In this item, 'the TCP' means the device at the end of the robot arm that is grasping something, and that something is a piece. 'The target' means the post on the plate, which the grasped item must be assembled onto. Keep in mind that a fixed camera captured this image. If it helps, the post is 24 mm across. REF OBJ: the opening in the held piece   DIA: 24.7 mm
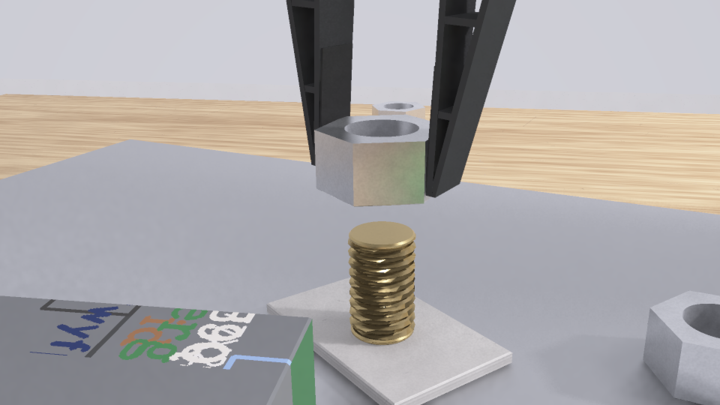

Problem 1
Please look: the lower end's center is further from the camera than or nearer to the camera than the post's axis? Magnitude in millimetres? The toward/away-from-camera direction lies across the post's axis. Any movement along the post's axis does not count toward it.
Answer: 0 mm

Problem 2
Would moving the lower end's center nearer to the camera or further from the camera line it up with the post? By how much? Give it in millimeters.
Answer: 0 mm

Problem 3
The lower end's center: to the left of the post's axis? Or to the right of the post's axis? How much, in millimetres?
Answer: 0 mm

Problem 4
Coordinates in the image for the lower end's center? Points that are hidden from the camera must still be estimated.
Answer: (381, 186)

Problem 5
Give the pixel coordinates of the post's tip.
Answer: (381, 232)

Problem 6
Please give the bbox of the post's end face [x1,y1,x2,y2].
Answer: [350, 221, 413, 244]

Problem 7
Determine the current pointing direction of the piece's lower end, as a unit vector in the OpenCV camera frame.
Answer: [0.01, 0.94, 0.33]

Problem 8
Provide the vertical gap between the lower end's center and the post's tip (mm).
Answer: 17 mm

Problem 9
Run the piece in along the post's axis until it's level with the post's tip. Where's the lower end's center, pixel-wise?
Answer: (382, 232)

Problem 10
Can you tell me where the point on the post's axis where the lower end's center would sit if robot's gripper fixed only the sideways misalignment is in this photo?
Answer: (381, 186)
